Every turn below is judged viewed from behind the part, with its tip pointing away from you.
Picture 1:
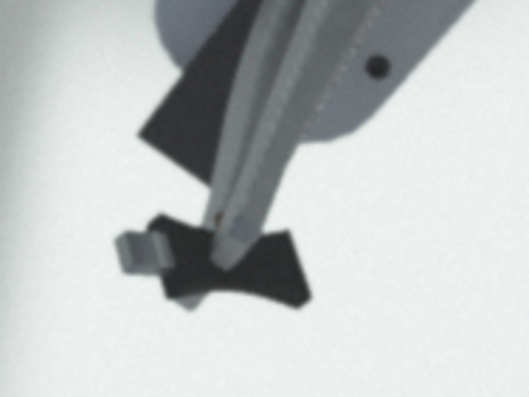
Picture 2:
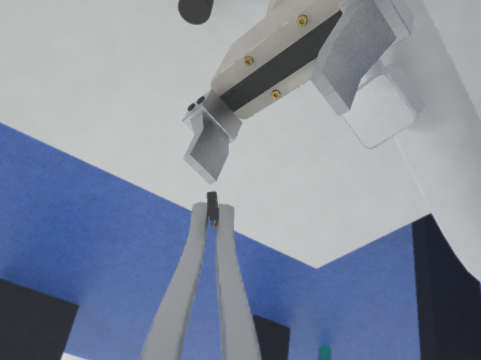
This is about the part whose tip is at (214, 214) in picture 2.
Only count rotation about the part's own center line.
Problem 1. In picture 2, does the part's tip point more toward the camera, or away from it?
Away

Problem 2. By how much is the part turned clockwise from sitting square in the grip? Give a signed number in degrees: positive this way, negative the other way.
-10

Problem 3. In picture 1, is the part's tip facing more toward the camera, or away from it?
Toward
